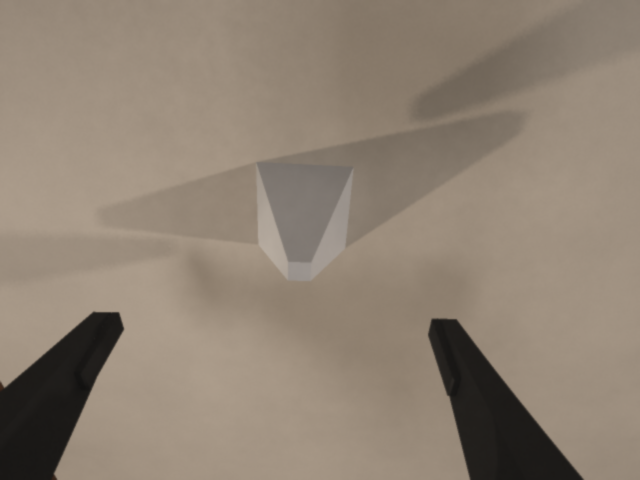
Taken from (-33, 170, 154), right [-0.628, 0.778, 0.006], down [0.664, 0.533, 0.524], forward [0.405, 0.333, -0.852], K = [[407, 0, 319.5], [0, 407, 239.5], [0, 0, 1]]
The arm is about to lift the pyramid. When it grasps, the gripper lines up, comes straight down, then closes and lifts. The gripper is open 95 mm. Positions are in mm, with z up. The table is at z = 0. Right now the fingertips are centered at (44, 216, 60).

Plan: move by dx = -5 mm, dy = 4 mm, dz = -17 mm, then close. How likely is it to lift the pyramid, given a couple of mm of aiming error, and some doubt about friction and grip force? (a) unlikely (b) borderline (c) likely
b
